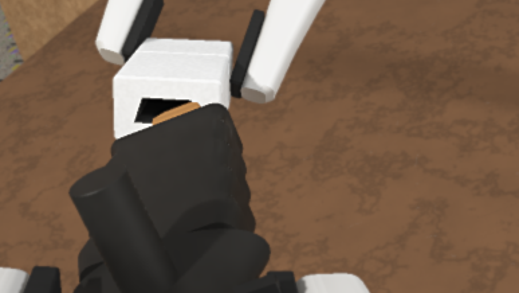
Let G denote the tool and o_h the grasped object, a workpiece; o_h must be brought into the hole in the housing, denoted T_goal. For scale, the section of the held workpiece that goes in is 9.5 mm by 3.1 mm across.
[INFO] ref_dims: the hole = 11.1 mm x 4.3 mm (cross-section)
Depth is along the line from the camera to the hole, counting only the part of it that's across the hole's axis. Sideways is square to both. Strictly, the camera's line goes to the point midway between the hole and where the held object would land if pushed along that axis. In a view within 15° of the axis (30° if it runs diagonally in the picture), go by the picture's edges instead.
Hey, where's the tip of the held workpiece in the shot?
(179, 112)
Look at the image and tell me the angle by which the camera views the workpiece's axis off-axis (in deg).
18
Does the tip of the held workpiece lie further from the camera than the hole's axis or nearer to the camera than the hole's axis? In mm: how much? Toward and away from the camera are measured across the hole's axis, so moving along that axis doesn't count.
4.1 mm nearer
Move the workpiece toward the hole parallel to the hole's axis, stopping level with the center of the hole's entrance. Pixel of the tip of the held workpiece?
(186, 96)
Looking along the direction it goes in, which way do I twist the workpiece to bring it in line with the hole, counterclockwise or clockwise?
Twist it 23° clockwise.
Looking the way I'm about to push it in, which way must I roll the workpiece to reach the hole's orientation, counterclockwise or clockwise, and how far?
Clockwise, 23°.
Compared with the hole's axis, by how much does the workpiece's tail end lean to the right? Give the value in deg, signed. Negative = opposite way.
6
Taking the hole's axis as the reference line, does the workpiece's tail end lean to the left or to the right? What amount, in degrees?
6 deg right
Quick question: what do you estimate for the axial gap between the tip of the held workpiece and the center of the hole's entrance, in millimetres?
8.6
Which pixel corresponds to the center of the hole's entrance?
(166, 111)
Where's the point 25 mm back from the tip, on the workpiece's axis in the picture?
(175, 173)
